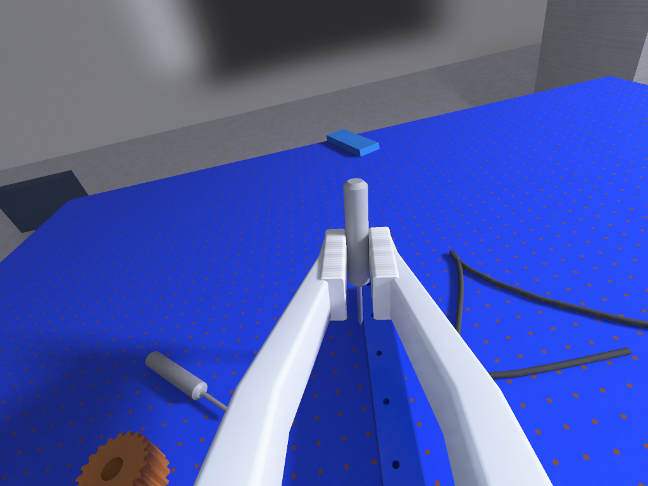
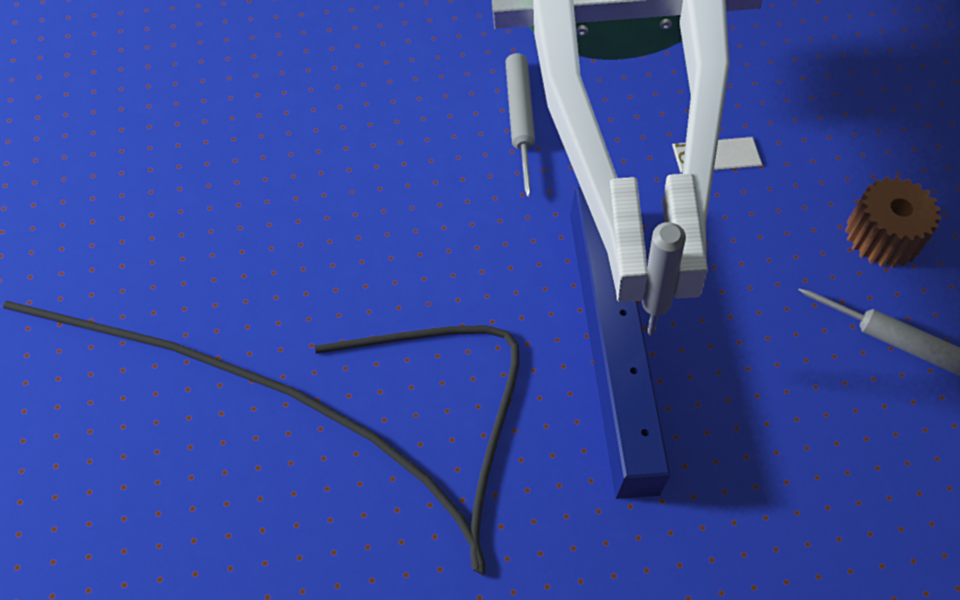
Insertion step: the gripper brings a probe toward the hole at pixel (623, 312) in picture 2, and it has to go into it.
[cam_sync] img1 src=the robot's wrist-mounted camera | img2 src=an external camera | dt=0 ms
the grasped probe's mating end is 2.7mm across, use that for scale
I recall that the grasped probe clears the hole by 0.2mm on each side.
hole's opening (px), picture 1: [378, 353]
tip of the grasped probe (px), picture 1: [360, 325]
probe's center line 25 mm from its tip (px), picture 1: [359, 288]
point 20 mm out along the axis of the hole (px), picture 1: [374, 328]
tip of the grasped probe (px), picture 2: [650, 335]
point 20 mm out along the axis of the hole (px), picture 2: [631, 286]
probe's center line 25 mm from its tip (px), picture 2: [655, 308]
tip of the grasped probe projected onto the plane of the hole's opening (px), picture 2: [647, 343]
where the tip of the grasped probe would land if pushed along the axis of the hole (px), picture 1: [362, 332]

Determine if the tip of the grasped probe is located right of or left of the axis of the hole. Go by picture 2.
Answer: right

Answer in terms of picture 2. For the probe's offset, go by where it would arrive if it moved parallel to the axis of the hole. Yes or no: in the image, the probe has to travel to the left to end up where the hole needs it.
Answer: Yes

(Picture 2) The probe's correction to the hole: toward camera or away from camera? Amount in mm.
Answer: Away from camera, 10 mm.

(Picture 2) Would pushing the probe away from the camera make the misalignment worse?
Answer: No

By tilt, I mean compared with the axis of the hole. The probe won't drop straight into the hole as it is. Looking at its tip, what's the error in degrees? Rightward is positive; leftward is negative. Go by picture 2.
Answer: +4°

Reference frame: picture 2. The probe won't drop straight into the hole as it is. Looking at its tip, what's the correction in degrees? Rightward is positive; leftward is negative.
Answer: -4°

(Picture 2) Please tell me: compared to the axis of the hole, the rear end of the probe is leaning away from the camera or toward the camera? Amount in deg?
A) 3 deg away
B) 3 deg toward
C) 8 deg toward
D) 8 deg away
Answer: C

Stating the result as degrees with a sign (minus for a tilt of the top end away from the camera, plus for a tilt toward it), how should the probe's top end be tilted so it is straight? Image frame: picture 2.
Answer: -8°
